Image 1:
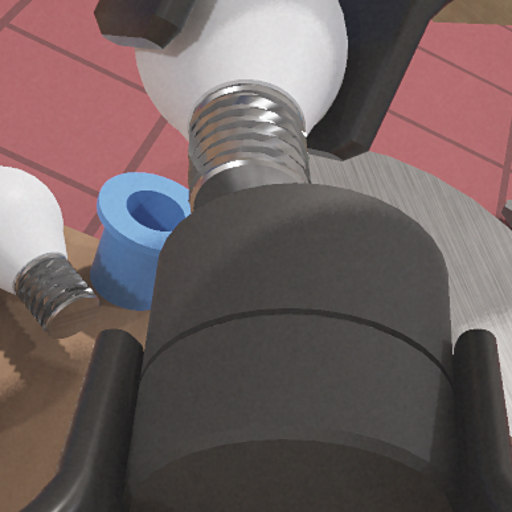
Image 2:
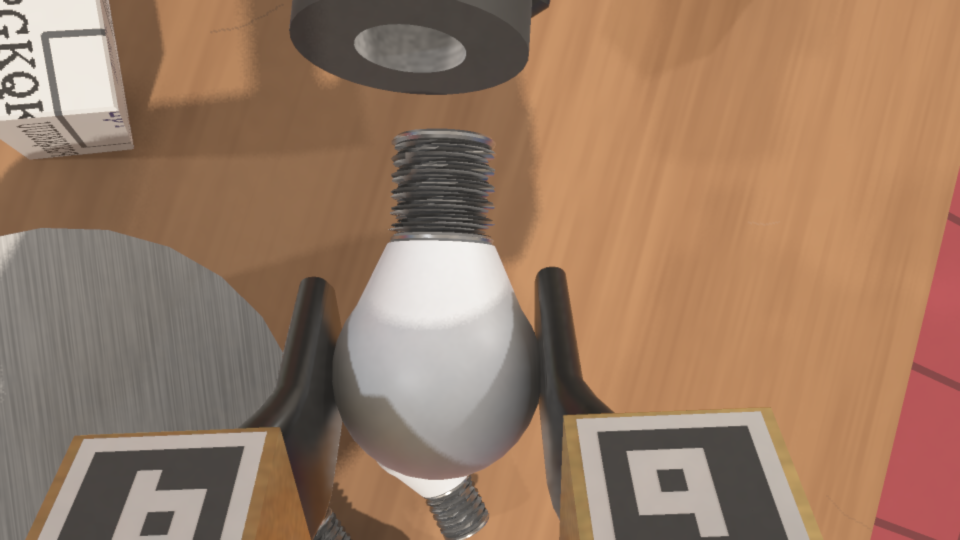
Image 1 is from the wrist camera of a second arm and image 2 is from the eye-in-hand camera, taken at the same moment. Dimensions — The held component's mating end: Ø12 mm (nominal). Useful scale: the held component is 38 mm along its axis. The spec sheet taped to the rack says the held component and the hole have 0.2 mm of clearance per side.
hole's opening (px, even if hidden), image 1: [303, 287]
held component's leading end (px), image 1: [251, 208]
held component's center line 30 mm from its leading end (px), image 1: [241, 25]
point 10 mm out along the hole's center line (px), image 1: [306, 207]
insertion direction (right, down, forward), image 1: [0.00, 0.81, -0.59]
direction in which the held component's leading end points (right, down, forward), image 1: [0.11, 0.77, -0.63]
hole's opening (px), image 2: [410, 50]
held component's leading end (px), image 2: [444, 139]
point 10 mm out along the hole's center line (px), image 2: [403, 136]
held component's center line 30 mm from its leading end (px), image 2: [436, 407]
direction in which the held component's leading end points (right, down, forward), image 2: [0.03, -1.00, 0.05]
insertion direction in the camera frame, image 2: [0.06, -0.98, 0.17]
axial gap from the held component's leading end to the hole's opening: 9 mm
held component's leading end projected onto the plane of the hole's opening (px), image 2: [449, 63]
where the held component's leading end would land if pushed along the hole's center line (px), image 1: [245, 281]
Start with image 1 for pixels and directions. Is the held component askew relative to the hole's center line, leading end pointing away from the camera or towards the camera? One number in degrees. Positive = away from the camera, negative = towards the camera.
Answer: -4
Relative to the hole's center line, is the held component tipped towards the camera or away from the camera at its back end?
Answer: away
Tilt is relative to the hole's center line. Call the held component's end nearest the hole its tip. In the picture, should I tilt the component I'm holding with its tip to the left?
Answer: Yes
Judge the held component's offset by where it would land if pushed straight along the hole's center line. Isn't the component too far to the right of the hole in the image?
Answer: No
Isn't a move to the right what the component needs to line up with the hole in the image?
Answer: Yes
